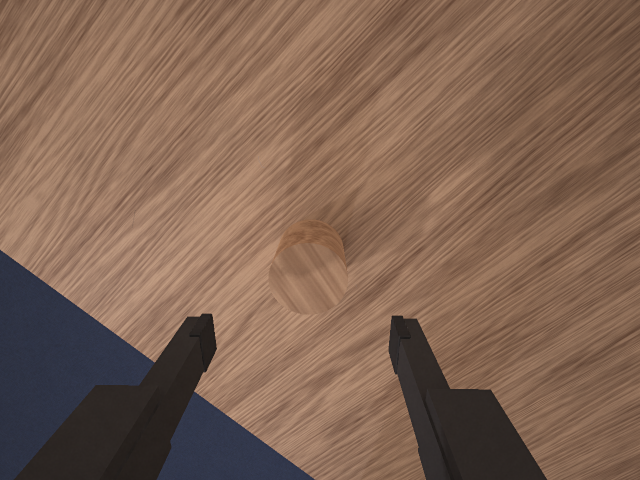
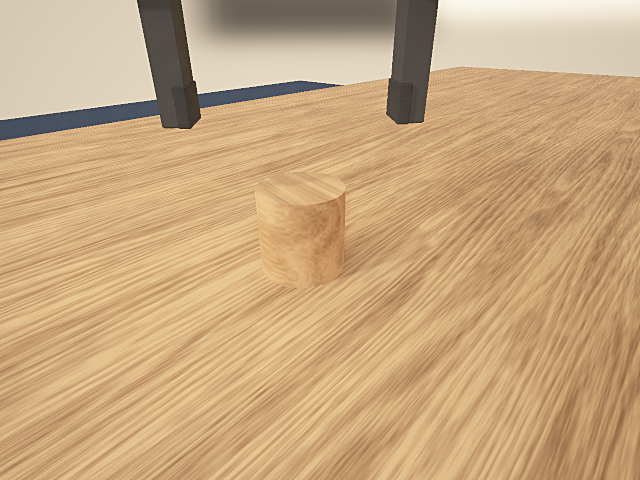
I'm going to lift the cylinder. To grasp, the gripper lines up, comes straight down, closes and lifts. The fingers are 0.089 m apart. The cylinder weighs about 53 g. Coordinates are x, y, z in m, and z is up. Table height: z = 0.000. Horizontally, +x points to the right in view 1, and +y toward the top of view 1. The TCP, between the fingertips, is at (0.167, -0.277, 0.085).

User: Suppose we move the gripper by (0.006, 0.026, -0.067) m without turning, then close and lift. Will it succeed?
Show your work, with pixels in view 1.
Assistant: Open fingertips: (250, 239) and (382, 240)
Their height above the table: 0.018 m
Way in: clear.
The fingers overlap it by 0.030 m from their tips.
Width at the pads: 0.046 m
Once gripped, the pads press on it about 15° from head-on.
Weight: about 53 g
Center of mass: (309, 263), 0.016 m horizontally from the middle of where it's gripped
The pads can hold that.
Answer: Yes
